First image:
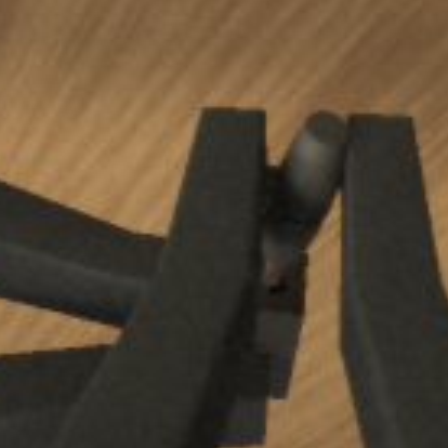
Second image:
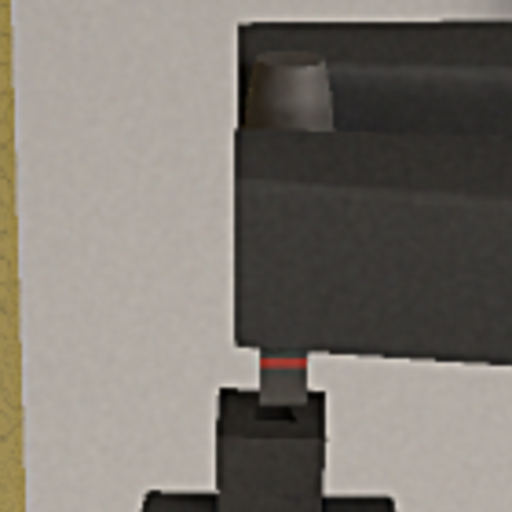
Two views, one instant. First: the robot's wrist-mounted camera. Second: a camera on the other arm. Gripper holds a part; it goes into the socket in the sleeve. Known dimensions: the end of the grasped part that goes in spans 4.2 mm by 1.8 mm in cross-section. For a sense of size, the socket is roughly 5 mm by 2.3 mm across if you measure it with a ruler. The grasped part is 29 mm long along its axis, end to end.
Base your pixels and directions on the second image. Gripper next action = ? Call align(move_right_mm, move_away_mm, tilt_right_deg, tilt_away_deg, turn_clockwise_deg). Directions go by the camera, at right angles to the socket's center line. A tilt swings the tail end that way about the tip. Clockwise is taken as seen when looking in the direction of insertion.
align(-1.0, 1.1, 0, -7, 1)
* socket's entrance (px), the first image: (278, 280)
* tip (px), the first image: (271, 275)
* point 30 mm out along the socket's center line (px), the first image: (304, 125)
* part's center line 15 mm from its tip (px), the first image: (298, 205)
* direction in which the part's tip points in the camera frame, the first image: [-0.25, 0.63, 0.74]
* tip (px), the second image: (282, 399)
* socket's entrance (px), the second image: (271, 413)
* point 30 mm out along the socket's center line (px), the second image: (278, 84)
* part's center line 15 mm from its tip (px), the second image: (286, 238)
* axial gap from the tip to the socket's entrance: 2 mm
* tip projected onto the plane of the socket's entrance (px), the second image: (282, 420)
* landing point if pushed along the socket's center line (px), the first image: (270, 285)

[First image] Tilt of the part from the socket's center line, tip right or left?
left

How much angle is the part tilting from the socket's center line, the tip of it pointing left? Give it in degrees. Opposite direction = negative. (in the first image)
7
